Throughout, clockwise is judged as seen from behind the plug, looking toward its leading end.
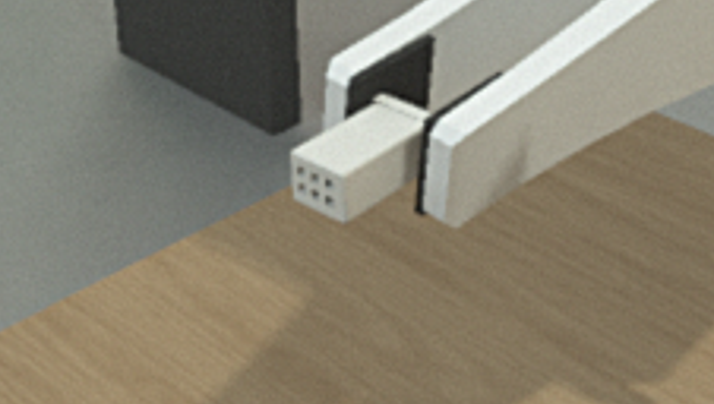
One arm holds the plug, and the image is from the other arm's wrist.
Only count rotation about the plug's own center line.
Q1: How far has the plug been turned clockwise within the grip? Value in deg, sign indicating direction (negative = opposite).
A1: 8
